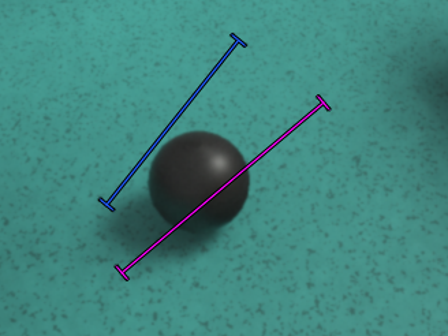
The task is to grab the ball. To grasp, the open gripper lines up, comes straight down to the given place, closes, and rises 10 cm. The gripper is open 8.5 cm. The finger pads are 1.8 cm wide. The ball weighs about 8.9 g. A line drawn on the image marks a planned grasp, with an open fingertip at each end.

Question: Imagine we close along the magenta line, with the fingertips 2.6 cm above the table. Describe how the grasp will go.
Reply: It slips out of the fingers as they lift.
